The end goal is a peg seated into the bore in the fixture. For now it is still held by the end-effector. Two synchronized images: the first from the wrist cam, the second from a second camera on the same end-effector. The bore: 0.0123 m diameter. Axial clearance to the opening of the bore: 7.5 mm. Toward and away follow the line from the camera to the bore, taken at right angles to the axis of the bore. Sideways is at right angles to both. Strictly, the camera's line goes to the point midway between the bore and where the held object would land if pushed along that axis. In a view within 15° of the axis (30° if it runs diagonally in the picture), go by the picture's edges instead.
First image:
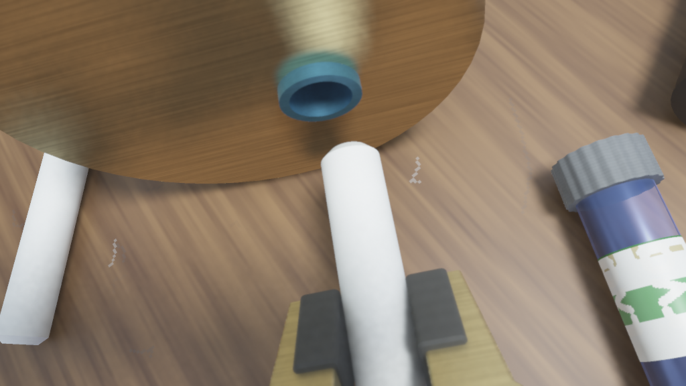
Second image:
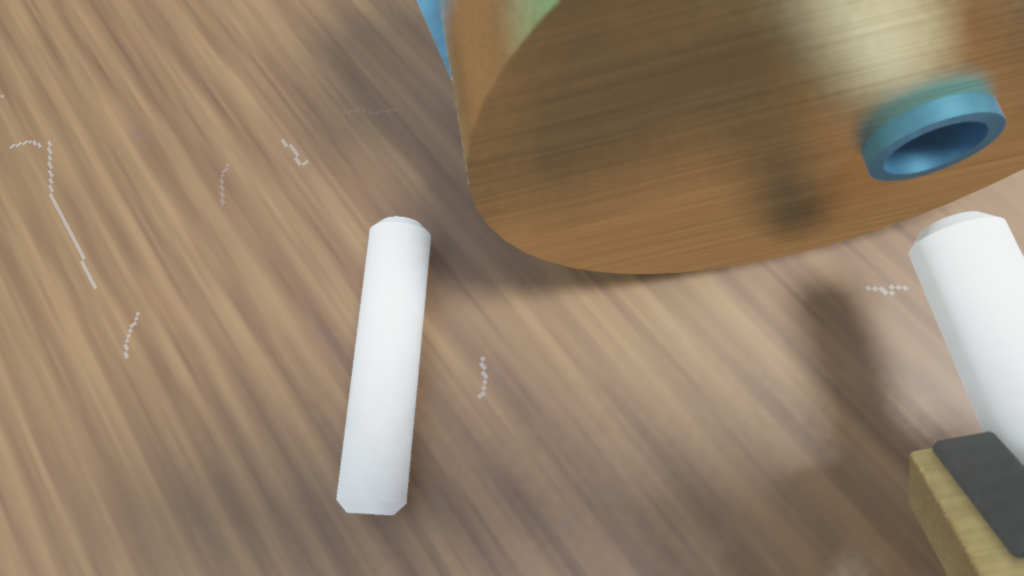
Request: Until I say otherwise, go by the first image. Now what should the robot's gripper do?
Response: Tilt the peg's tail end 2.4 deg to the far side, pivoting on its tip. Move the peg 3.6 mm left and 9.0 mm to the near side. Then guide it straight in.
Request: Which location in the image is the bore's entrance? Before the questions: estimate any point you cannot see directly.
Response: (321, 100)
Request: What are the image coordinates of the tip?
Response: (348, 151)
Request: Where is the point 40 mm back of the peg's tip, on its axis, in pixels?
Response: (386, 356)
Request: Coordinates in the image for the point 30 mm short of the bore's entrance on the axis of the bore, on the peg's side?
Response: (346, 250)
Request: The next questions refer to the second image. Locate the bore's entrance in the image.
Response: (934, 149)
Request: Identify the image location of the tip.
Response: (950, 226)
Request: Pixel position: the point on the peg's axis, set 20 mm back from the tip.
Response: (1013, 365)
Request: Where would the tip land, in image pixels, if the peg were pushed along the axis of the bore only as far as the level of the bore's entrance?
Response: (929, 178)
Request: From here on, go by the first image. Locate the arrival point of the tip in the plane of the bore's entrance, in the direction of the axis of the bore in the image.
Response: (342, 119)
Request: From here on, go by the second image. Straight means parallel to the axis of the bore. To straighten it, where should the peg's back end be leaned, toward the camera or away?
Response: It should be leaned away from the camera.
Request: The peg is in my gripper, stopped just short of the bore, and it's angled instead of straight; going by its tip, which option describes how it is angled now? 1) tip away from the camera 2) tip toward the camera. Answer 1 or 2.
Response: 1
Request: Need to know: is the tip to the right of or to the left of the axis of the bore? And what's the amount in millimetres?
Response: left, 1.8 mm
